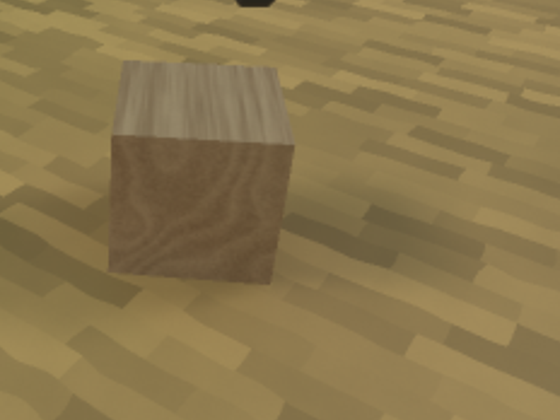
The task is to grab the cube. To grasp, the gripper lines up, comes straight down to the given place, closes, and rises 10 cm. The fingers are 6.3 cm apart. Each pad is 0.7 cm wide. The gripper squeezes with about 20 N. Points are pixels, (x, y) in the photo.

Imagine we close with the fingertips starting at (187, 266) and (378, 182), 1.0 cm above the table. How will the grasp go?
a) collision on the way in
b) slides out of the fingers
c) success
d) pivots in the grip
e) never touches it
b
